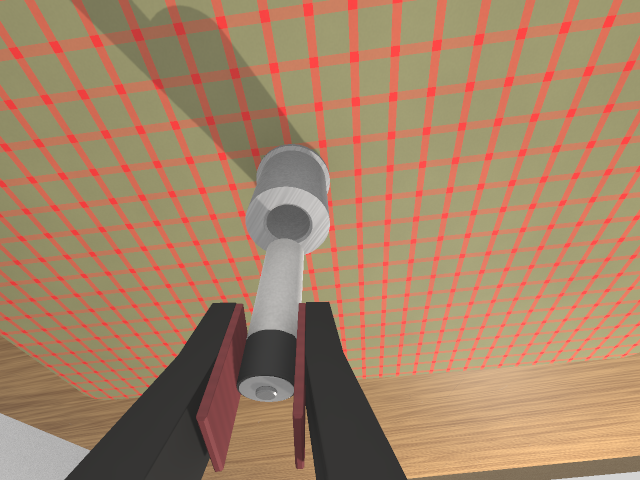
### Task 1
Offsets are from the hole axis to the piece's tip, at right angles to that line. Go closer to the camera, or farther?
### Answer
Closer.
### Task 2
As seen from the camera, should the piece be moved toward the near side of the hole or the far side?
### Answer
near
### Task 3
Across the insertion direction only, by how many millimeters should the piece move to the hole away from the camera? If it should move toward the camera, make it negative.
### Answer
-11 mm
